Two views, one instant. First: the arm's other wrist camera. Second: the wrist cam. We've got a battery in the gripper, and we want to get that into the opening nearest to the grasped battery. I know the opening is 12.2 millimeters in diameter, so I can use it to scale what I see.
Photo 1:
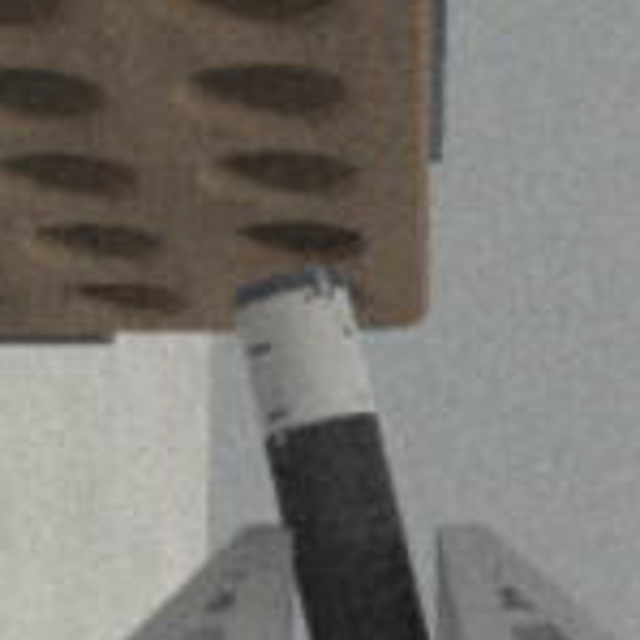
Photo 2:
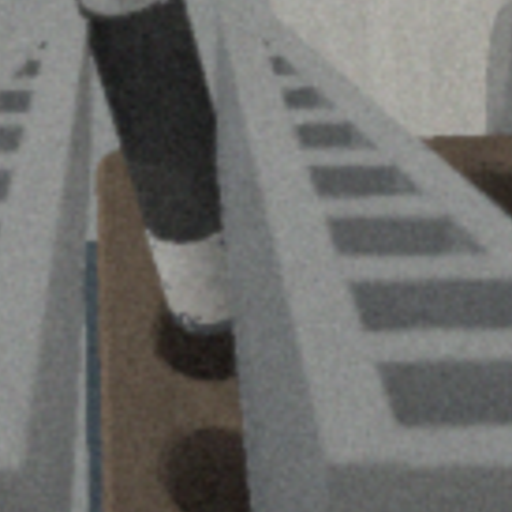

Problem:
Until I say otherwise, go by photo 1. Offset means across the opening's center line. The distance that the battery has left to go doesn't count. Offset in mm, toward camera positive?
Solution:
-2 mm
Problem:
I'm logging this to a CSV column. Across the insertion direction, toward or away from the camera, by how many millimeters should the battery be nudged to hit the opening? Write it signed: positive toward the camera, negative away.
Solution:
2
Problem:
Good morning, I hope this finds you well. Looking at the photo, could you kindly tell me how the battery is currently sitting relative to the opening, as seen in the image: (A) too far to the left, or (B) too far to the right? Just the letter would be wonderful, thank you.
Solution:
A
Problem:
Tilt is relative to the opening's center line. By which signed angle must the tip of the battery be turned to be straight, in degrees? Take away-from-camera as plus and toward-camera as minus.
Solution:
+3°
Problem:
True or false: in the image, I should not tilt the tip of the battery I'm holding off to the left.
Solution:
True
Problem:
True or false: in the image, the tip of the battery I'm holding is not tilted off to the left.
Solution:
False
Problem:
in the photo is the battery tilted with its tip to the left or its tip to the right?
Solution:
left
